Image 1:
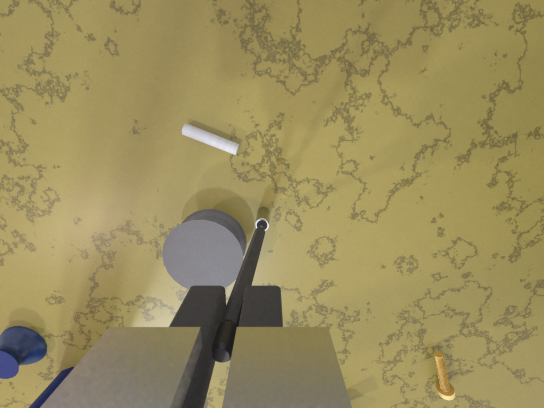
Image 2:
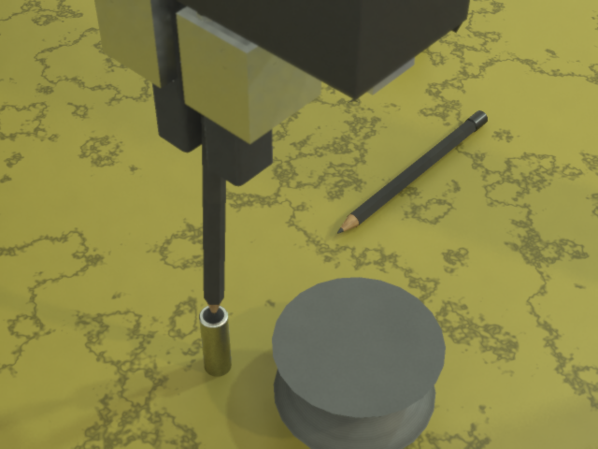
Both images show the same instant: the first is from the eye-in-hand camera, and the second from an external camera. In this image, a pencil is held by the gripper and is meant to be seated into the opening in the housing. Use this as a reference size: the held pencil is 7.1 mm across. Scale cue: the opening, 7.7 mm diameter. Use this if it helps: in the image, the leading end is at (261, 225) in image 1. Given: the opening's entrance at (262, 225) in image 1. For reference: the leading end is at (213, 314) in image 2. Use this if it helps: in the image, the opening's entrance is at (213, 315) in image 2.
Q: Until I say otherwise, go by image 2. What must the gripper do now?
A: Swing the pencil's back end 3.0° left and 3.0° away from the camera, pivoting on its leading end. Then guide it straight in.
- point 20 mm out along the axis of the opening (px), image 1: (260, 236)
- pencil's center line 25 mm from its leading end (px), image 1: (257, 240)
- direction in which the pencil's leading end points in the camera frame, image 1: [0.07, -0.27, 0.96]
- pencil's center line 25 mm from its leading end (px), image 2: (214, 270)
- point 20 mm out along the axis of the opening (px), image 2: (210, 277)
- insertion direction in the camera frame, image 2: [-0.01, 0.69, 0.72]
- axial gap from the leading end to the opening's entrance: 0.2 mm
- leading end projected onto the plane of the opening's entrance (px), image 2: (213, 314)
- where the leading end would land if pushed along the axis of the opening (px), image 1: (261, 225)
